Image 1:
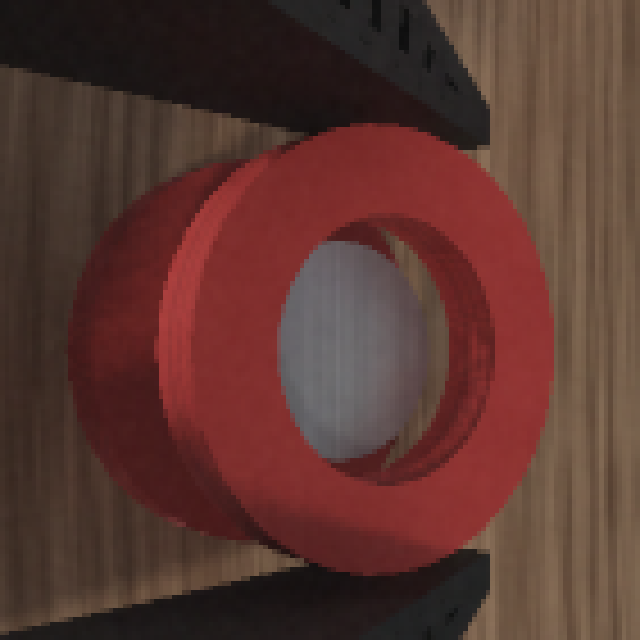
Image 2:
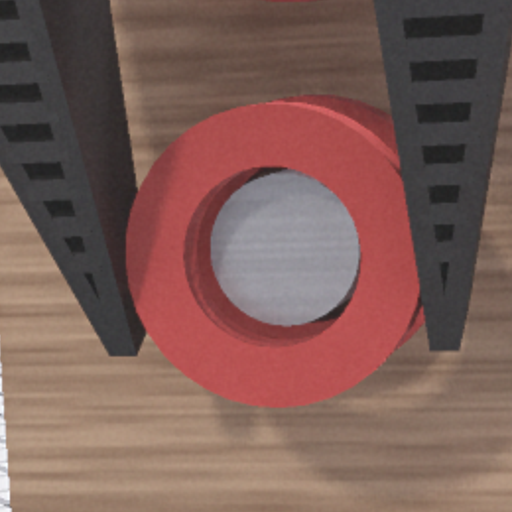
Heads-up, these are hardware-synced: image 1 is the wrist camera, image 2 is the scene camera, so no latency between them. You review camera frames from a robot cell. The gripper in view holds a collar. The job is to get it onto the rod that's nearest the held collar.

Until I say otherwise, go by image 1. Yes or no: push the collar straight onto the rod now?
Yes. It's lined up and straight, so guide it straight on.
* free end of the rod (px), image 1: (343, 350)
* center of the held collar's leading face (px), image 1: (351, 349)
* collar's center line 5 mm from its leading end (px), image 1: (378, 349)
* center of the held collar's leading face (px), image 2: (283, 251)
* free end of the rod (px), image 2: (284, 250)
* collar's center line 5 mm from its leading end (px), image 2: (275, 255)
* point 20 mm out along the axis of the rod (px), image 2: (253, 264)
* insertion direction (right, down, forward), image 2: [0.29, -0.15, 0.94]
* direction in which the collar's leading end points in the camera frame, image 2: [0.29, -0.15, 0.94]
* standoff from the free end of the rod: 1.4 mm
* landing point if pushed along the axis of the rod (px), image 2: (285, 250)
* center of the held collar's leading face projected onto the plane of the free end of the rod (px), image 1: (344, 349)
